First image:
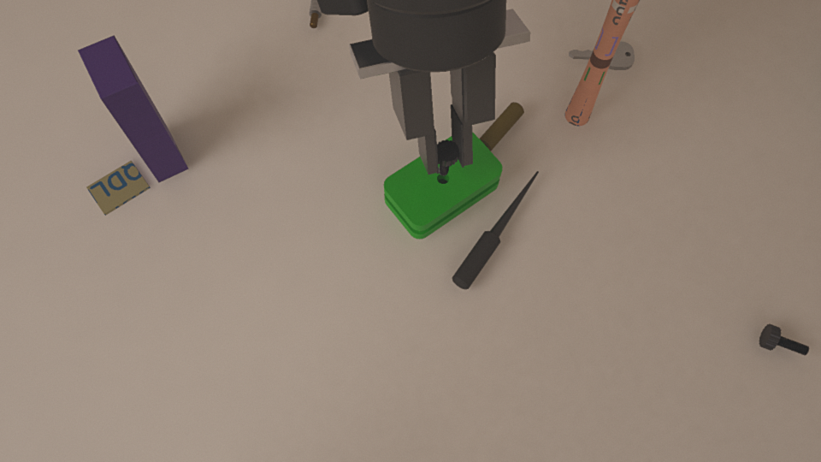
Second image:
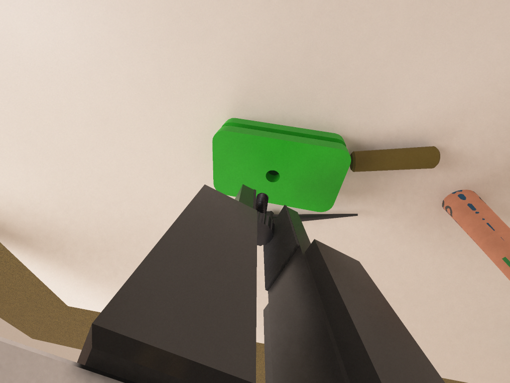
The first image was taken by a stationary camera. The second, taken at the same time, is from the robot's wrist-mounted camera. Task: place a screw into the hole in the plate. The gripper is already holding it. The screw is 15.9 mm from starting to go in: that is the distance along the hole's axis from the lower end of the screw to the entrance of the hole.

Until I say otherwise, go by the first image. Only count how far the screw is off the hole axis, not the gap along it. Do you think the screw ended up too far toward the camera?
Yes

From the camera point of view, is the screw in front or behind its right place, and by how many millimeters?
In front, 4.0 mm
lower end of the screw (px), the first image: (443, 171)
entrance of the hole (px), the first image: (443, 178)
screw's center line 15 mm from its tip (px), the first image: (445, 158)
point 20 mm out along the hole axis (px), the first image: (444, 162)
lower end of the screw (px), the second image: (262, 197)
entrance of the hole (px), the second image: (272, 176)
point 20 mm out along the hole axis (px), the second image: (268, 199)
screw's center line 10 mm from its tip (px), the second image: (259, 211)
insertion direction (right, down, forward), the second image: [0.17, -0.58, 0.80]
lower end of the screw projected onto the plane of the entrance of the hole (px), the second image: (266, 179)
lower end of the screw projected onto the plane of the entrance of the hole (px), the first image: (442, 184)
